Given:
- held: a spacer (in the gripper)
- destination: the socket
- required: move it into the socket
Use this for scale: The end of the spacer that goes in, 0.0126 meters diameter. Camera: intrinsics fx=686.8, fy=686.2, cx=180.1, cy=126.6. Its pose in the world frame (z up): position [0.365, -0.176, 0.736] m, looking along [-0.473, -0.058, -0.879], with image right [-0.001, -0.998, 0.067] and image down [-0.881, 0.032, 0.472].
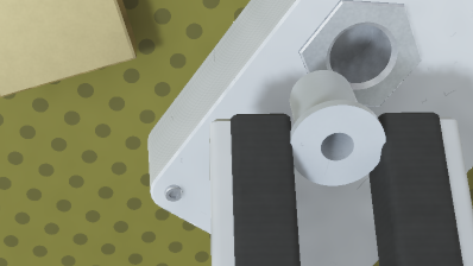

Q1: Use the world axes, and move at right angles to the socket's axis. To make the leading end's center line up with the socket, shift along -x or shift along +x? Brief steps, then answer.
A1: Move right ≈ 11.7 mm, along [0.00, -1.00, 0.00]
Move down in the image ≈ -3.6 mm, along [-1.00, 0.00, 0.00]
x: 11.7 × 0.0 + -3.6 × -1.0 = 3.6 mm
Final answer: +x
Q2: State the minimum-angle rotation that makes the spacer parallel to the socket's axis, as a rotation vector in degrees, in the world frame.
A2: [5, 2, 0]
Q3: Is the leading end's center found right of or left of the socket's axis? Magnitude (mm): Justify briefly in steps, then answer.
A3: Leading end at (320, 98), socket at (361, 56)
Gap along the axis ≈ 12.3 mm
Pushed straight in, it lands at (306, 73)
Its miss has a component of 53.2 px left
Scale that way ≈ 4.54 px/mm
Offset = 53.2 / 4.54 = 11.7 mm
Final answer: 11.7 mm left
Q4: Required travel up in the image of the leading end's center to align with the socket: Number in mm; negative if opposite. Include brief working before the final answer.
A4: Leading end at (320, 98), socket at (361, 56)
Gap along the axis ≈ 12.3 mm
Pushed straight in, it lands at (306, 73)
Its miss has a component of 15.5 px down in the image
Scale that way ≈ 4.29 px/mm
Offset = 15.5 / 4.29 = 3.6 mm
Final answer: 3.6
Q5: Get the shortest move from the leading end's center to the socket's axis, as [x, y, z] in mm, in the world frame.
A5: [3.6, -11.7, 0.0]
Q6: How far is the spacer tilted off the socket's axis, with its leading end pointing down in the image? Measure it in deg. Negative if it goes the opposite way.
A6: -2
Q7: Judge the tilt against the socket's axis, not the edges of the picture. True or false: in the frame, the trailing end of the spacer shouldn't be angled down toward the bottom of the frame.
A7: True
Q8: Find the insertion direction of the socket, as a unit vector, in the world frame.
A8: [0.00, 0.00, -1.00]
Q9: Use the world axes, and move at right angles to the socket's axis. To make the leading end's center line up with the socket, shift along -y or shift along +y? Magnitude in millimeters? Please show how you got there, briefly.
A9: Move right ≈ 11.7 mm, along [0.00, -1.00, 0.00]
Move down in the image ≈ -3.6 mm, along [-1.00, 0.00, 0.00]
y: 11.7 × -1.0 + -3.6 × 0.0 = -11.7 mm
Final answer: 11.7 mm -y
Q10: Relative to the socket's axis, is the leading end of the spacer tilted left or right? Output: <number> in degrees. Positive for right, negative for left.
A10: 5
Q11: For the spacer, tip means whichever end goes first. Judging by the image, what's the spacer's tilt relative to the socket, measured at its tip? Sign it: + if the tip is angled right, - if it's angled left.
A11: 5°
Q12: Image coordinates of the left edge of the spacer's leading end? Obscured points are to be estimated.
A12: (289, 97)
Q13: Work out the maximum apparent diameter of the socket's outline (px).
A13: 65
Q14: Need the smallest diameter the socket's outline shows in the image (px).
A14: 55
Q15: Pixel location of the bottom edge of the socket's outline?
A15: (358, 85)
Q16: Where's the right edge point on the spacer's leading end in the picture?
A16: (352, 98)
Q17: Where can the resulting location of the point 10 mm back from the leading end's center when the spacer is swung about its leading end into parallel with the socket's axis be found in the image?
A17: (333, 121)
